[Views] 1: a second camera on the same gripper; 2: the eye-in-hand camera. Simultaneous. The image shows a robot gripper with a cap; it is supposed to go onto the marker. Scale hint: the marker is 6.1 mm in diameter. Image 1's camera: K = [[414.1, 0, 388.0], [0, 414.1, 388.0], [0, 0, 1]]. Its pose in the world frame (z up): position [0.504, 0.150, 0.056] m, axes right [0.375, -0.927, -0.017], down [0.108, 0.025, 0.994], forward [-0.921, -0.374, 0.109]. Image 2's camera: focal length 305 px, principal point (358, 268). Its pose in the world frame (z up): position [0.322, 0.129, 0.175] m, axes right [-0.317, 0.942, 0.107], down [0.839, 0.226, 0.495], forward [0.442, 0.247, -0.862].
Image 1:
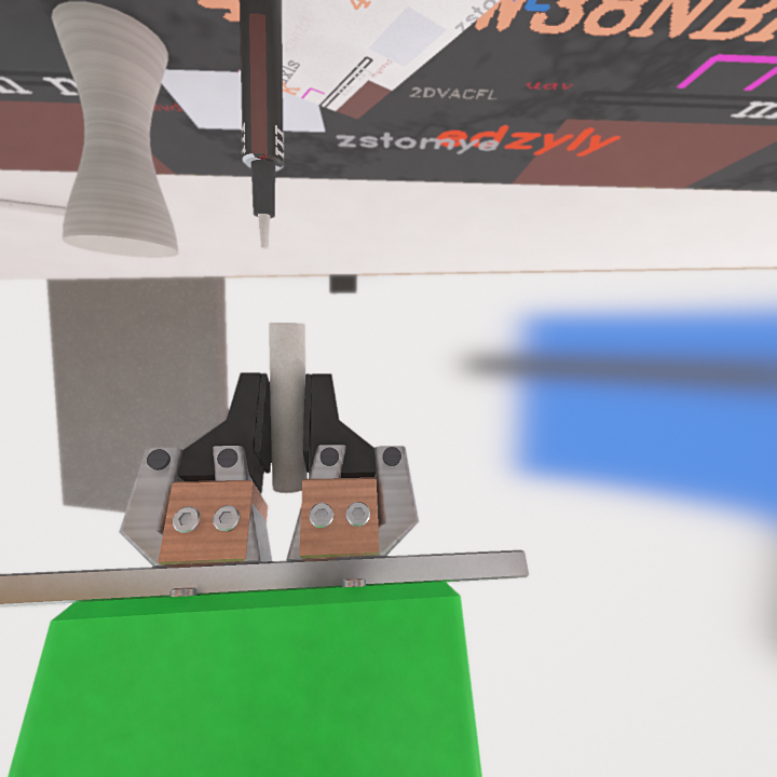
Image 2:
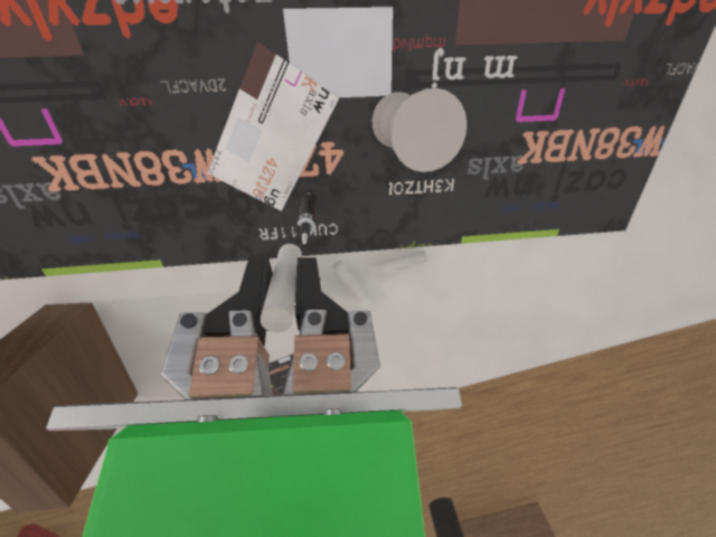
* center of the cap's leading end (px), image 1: (287, 323)
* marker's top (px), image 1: (264, 248)
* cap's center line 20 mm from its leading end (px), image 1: (288, 395)
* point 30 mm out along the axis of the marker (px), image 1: (266, 362)
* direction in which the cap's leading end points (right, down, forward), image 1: [0.01, -0.99, -0.11]
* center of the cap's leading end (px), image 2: (290, 253)
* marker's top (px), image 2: (304, 242)
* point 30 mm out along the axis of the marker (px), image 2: (301, 271)
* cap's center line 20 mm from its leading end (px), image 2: (285, 276)
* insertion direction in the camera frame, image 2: [-0.11, -0.50, 0.86]
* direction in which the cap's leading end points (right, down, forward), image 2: [-0.10, -0.49, 0.86]
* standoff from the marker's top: 19.2 mm
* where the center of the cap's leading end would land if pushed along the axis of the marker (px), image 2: (293, 236)
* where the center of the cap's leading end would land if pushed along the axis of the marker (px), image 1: (286, 251)
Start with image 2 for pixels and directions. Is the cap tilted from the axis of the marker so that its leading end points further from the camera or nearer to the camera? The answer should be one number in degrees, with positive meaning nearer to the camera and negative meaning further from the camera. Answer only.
0
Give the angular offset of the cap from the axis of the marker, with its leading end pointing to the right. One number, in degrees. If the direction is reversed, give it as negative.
1
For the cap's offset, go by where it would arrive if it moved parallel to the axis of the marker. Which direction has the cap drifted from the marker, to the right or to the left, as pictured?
It has drifted to the left.
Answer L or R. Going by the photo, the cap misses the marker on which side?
L
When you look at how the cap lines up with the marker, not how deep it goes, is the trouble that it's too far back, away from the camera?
No
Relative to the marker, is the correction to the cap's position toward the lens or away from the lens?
Away from the lens
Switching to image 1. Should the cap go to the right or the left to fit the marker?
It should go to the left.
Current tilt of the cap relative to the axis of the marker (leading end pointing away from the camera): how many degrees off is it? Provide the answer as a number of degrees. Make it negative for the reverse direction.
0
